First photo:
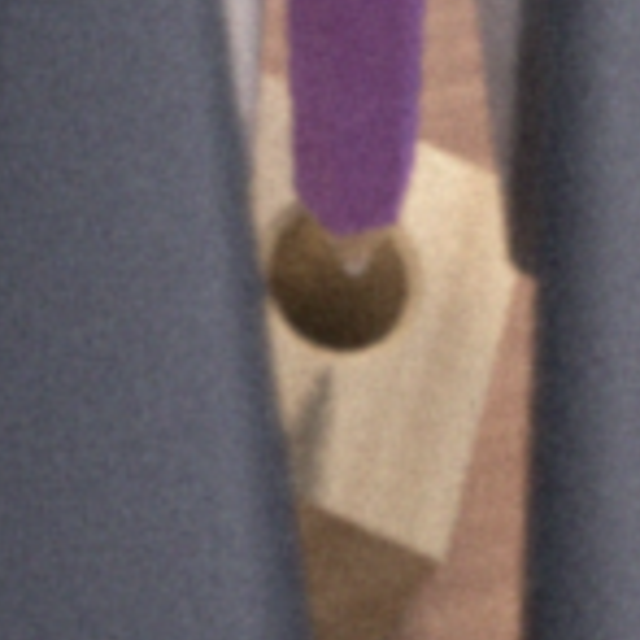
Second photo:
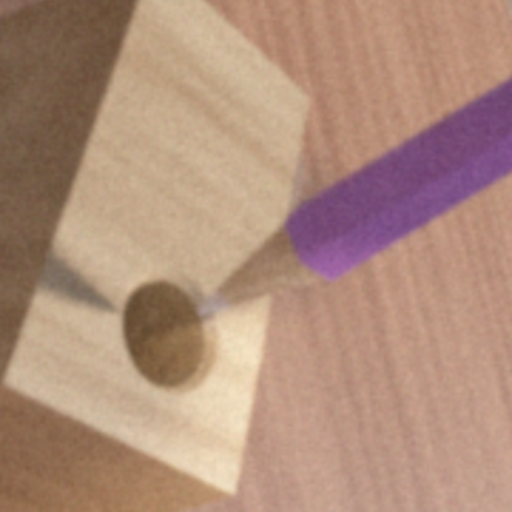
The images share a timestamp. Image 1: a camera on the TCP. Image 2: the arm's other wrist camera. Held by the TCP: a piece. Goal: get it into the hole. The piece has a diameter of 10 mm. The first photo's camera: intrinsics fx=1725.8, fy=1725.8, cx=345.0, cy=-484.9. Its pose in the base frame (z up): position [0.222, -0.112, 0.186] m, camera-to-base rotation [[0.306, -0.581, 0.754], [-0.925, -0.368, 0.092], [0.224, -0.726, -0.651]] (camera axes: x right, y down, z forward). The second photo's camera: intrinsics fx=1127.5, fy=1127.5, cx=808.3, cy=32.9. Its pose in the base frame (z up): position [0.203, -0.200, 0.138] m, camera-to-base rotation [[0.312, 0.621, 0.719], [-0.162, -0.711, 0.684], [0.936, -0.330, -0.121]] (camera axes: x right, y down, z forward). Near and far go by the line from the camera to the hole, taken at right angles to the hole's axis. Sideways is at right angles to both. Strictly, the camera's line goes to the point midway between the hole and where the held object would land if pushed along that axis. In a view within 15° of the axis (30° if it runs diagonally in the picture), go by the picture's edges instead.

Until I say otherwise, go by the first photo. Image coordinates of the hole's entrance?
[340, 273]
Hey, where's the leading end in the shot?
[353, 268]
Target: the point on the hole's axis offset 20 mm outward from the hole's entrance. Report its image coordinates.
[396, 163]
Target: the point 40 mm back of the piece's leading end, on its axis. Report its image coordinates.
[356, 5]
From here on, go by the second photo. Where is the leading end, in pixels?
[200, 311]
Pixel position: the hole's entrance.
[172, 329]
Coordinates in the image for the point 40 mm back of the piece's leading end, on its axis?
[494, 134]
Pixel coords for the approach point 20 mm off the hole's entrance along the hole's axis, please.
[322, 278]
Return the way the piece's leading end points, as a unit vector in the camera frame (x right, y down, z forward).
[-0.86, 0.51, 0.02]
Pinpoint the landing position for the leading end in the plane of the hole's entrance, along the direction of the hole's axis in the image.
[159, 326]
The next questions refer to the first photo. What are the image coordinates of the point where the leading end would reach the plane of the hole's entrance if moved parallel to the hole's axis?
[339, 296]
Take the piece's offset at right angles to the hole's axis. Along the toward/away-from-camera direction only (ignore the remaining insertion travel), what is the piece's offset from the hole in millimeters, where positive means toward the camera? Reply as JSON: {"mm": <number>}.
{"mm": 1.9}
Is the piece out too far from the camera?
No
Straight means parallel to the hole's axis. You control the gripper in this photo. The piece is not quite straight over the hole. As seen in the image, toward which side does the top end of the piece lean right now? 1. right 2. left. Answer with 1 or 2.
2
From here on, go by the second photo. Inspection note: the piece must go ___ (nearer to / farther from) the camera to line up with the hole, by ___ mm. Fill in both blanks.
Farther from, 1.9 mm
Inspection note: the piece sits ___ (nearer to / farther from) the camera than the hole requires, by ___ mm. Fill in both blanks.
Nearer to, 1.9 mm
